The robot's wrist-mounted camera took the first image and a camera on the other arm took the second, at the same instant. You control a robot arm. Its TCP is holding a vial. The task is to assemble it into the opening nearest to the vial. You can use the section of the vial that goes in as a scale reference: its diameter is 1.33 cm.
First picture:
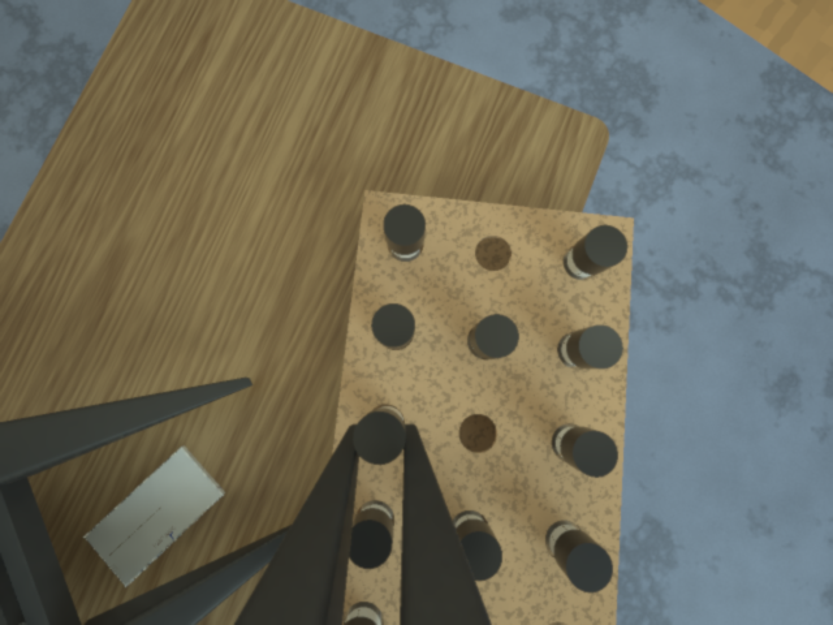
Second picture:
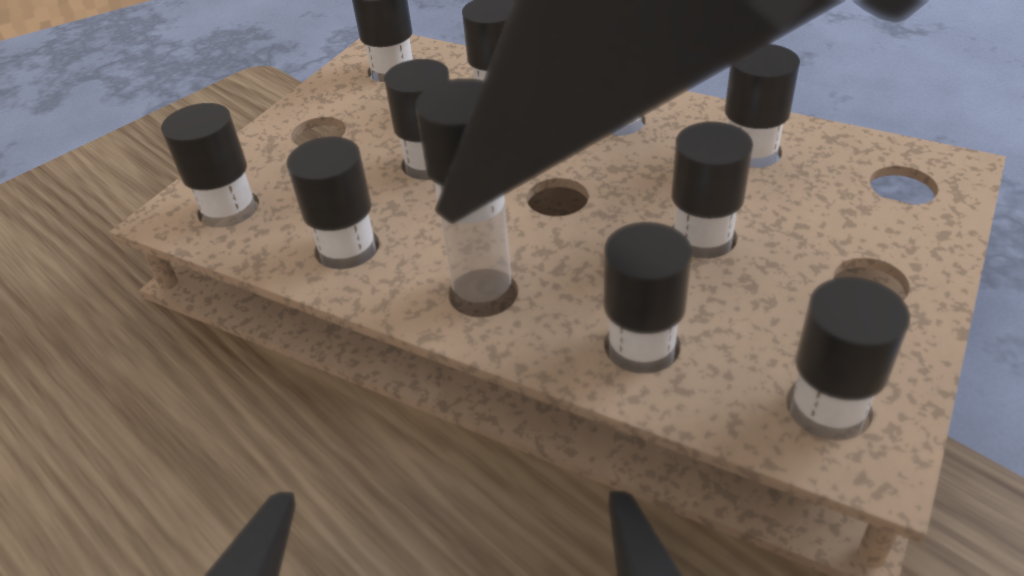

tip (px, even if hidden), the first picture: [387, 422]
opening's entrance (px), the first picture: [385, 423]
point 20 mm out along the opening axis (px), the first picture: [382, 429]
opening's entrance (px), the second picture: [483, 292]
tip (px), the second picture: [481, 283]
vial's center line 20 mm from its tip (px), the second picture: [472, 212]
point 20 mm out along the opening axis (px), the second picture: [474, 222]
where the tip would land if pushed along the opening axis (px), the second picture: [482, 289]
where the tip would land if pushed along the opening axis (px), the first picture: [387, 422]
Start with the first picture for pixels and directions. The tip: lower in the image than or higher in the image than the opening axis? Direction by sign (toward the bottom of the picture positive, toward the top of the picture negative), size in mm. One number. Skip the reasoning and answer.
-0.6
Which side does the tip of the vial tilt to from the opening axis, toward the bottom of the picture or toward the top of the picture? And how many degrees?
0.1° down
